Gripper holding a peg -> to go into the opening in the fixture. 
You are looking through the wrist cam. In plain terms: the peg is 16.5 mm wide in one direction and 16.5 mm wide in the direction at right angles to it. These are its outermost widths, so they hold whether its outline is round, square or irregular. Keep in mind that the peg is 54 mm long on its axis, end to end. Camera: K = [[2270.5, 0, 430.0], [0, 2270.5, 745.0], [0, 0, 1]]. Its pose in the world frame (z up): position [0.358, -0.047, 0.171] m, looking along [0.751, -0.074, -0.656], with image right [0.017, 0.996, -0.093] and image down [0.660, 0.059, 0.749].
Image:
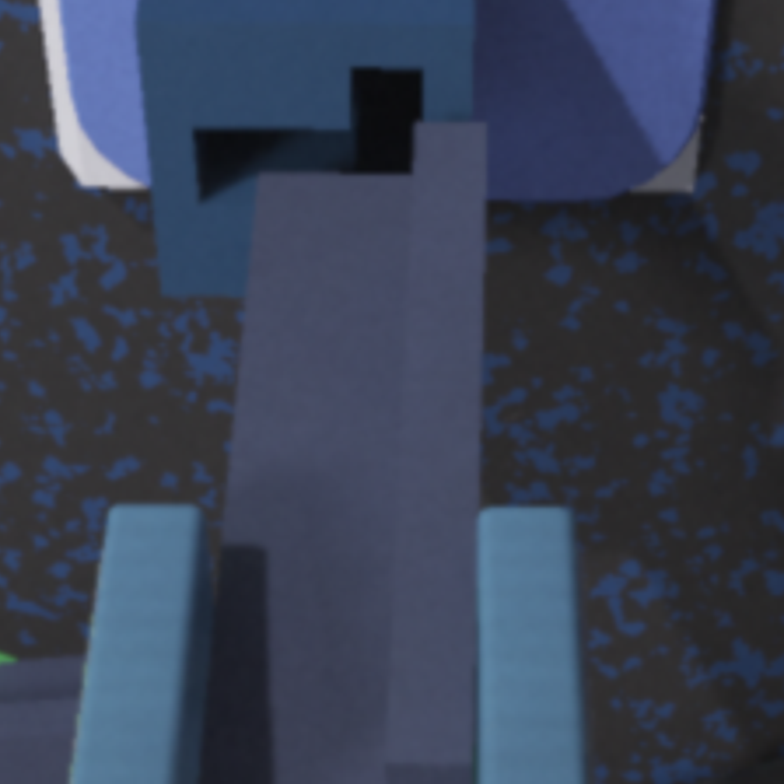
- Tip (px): (372, 207)
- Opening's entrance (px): (309, 167)
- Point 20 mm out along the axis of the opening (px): (297, 340)
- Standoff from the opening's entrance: 1.2 mm
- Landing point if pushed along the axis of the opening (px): (373, 197)
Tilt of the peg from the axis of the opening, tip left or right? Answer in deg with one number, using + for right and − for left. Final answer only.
1
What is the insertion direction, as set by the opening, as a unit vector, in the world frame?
[0.00, -0.09, -1.00]
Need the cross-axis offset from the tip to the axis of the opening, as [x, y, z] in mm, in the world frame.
[-2.7, -4.6, 0.4]
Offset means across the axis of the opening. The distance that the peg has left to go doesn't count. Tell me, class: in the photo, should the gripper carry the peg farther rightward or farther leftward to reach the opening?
It should carry it farther leftward.
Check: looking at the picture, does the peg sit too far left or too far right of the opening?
Too far right
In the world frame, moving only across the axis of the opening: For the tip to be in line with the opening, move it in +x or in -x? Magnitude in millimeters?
-x, 2.7 mm
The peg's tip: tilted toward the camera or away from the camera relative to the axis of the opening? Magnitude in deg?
Toward, 8°
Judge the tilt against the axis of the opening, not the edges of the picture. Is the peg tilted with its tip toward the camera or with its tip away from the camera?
It's tilted 8° with its tip toward the camera.
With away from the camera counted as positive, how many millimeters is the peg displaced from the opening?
2.3 mm
